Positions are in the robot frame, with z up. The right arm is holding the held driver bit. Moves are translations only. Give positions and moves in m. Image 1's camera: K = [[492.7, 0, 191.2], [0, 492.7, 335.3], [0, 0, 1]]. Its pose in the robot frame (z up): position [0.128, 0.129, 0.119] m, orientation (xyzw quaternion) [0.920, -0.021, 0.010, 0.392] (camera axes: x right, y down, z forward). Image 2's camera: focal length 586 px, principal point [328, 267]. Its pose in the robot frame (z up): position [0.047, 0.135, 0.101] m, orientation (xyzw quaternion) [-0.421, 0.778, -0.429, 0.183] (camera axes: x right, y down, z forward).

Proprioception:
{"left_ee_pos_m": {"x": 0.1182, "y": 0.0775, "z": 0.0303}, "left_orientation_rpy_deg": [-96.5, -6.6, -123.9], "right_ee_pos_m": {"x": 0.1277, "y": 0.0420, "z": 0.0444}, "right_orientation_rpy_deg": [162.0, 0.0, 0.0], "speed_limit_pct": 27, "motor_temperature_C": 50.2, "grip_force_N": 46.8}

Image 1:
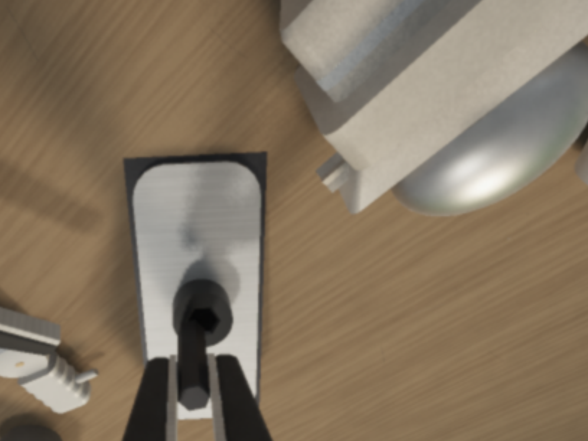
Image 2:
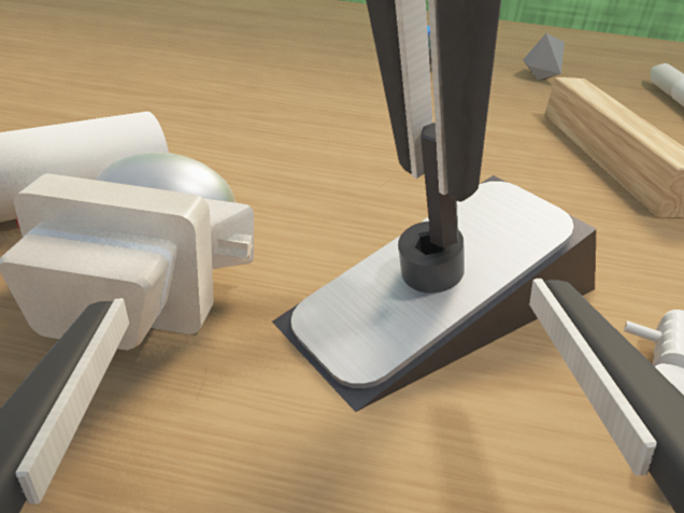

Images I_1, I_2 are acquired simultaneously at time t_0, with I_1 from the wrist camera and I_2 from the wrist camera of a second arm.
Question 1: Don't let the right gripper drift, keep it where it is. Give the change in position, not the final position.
{"x": 0.0000, "y": 0.0000, "z": 0.0000}

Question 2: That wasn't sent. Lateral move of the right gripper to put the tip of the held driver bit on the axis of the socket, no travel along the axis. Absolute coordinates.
{"x": 0.1311, "y": 0.0436, "z": 0.0439}

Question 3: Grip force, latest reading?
46.8 N
